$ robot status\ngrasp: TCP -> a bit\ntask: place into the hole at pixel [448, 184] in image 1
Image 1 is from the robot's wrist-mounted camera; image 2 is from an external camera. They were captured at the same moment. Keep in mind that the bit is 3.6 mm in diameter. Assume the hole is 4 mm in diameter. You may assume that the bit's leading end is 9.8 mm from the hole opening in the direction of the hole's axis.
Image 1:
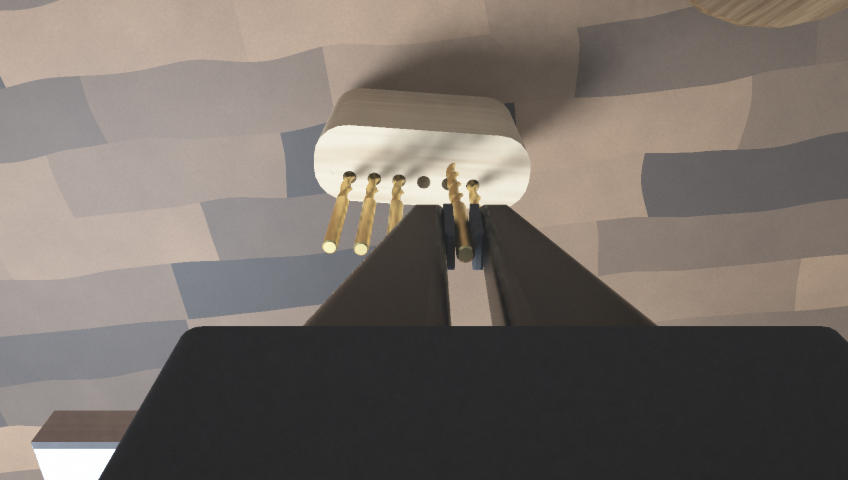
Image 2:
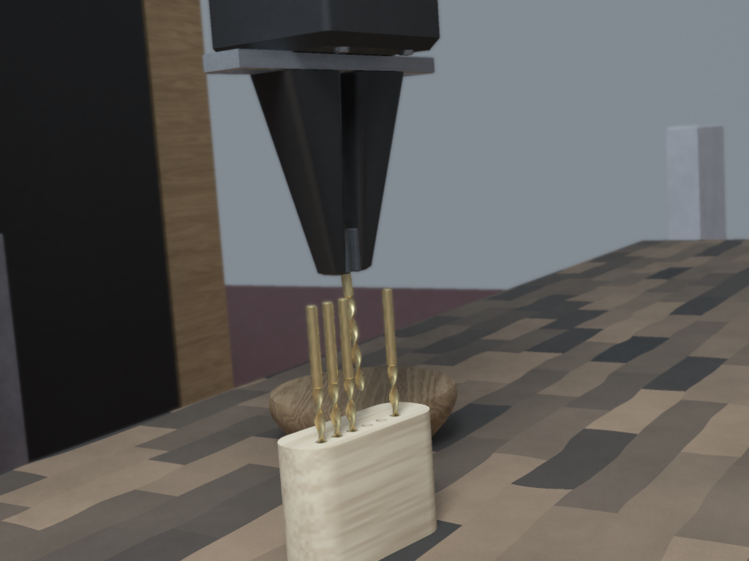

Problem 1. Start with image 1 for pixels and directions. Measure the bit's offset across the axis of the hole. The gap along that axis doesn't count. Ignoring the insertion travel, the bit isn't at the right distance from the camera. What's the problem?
It's too close to the camera.
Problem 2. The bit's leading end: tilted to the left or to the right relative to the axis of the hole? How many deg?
Left, 1°
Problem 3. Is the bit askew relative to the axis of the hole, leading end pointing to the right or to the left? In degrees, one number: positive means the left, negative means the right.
1
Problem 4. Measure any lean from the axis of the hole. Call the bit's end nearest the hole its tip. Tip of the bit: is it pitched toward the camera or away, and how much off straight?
Away, 4°
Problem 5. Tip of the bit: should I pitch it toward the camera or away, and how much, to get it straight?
Toward, 4°
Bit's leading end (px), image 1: [451, 168]
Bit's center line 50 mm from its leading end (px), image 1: [462, 236]
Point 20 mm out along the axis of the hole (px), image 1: [450, 212]
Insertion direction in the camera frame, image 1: [0.00, -0.44, 0.90]
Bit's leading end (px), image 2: [360, 389]
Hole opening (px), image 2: [381, 420]
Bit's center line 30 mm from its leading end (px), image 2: [349, 304]
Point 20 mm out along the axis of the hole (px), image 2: [377, 363]
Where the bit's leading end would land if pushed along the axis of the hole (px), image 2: [362, 417]
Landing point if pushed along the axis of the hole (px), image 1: [450, 156]
